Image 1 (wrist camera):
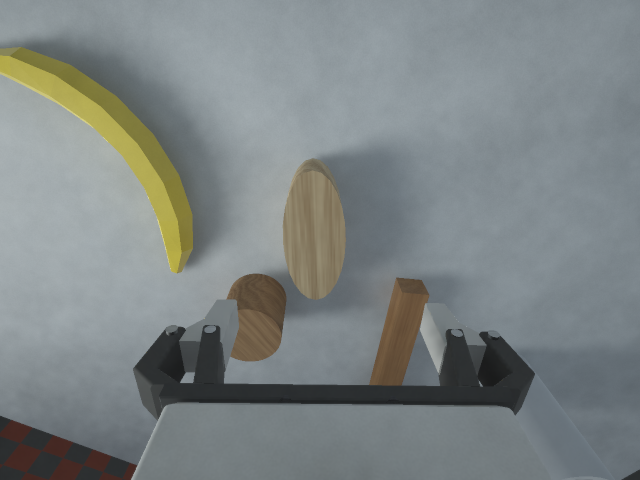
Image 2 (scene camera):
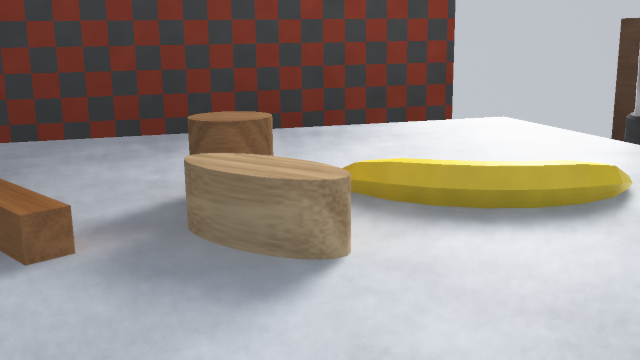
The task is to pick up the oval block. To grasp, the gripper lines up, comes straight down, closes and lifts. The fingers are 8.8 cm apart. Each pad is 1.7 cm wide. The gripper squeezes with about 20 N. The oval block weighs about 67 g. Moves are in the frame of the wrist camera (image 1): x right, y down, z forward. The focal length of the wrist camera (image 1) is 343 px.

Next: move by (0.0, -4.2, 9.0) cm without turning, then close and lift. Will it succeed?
Yes
